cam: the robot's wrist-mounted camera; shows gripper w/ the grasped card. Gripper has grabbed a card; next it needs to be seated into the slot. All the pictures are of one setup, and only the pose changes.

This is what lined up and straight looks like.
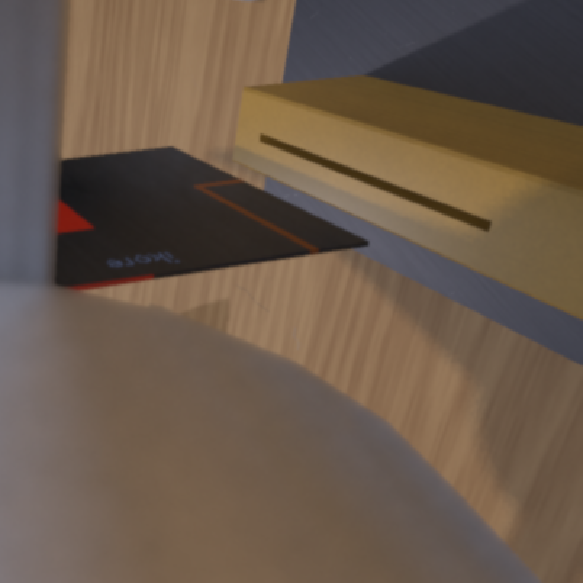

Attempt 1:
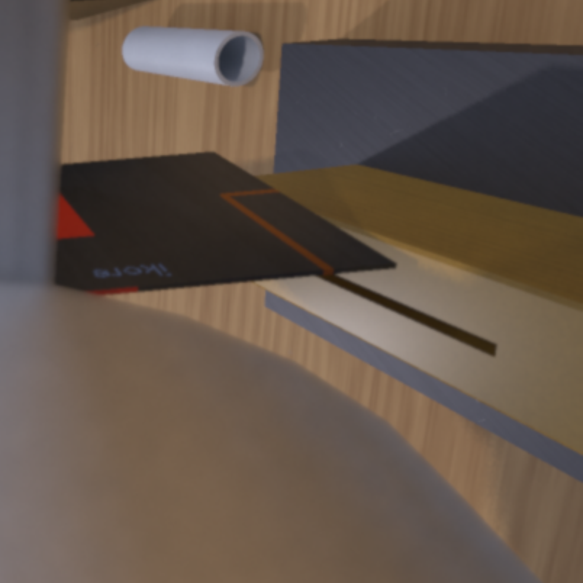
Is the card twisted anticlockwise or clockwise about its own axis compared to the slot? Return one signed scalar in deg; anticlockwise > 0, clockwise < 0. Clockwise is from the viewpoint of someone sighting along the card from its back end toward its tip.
-7
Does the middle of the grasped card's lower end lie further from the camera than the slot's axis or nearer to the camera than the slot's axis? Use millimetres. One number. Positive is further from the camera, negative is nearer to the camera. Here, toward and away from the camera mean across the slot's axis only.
4.2

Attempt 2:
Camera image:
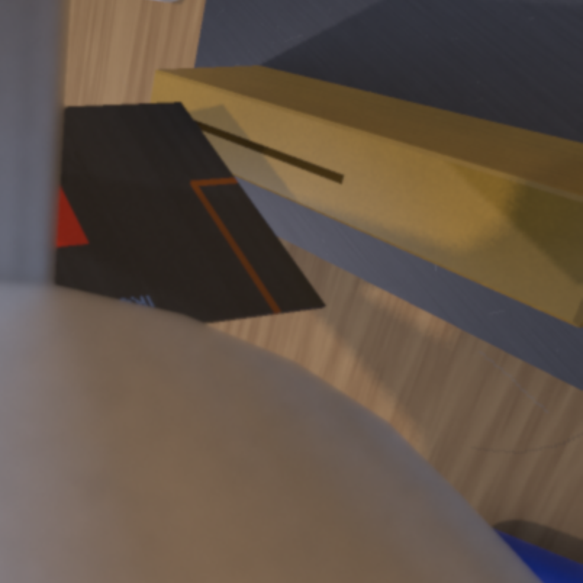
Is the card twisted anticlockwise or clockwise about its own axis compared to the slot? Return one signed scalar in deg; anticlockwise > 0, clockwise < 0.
-29
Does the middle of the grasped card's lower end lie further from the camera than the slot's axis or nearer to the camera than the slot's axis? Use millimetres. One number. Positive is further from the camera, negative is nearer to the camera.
-20.1

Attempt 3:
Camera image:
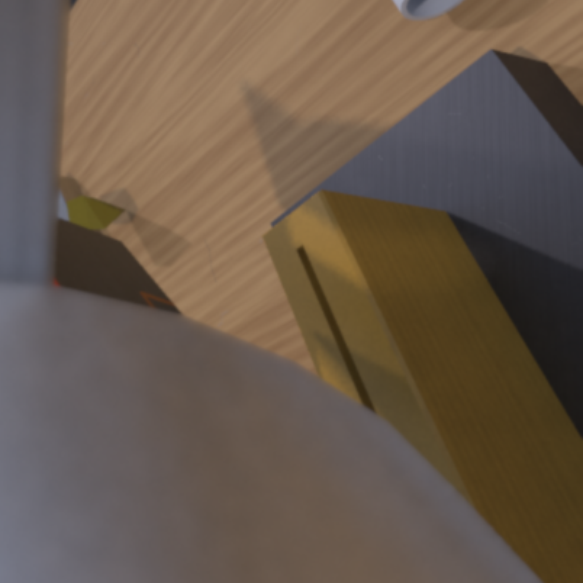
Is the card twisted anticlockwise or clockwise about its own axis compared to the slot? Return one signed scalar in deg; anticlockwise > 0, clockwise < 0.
23
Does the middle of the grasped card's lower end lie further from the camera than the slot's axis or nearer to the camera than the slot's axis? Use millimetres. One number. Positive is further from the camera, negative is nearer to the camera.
19.6

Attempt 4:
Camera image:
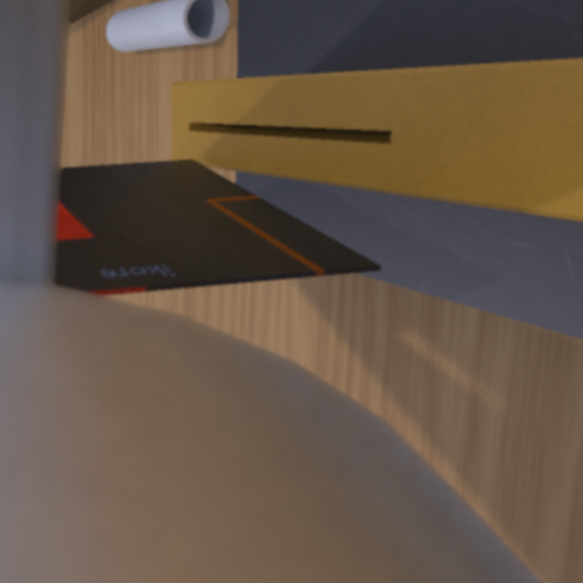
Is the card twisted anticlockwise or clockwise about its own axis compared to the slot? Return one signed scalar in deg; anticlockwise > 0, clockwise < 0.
-14
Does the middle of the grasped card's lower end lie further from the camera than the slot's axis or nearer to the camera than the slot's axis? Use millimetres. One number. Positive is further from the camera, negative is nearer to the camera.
-0.1

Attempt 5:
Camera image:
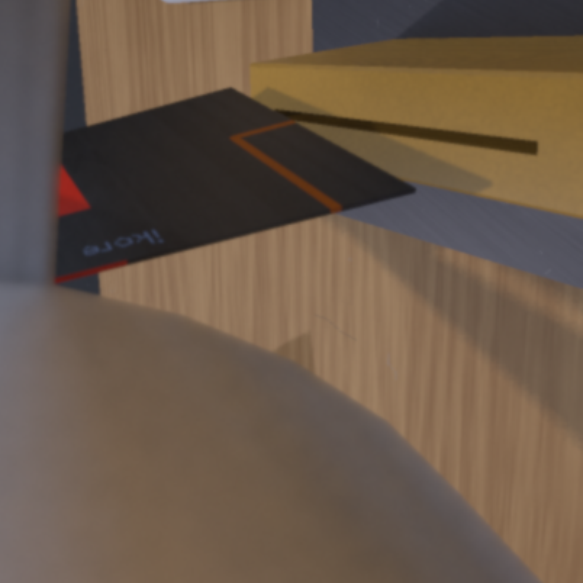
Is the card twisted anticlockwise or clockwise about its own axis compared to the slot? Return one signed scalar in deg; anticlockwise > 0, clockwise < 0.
-10
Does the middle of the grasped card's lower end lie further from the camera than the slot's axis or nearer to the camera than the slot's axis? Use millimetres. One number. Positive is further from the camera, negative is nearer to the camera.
-2.2

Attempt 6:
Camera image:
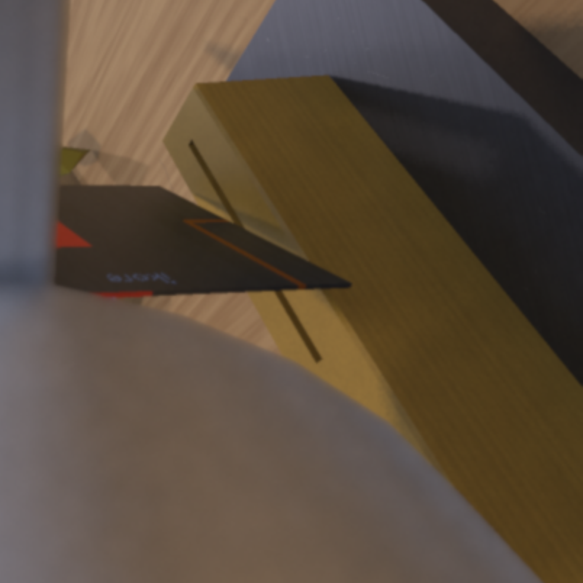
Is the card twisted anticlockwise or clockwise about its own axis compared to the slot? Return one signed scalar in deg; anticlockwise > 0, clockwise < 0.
33
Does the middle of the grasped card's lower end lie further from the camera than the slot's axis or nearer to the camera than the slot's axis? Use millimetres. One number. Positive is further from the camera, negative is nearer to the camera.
-2.6

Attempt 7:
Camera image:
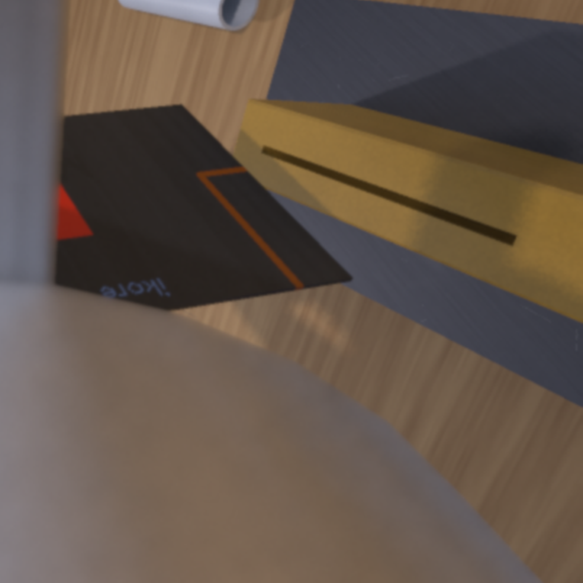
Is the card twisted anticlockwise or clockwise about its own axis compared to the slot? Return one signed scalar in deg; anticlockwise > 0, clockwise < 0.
-19
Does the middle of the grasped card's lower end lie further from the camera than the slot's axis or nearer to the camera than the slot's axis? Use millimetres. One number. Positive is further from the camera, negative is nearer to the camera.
2.9
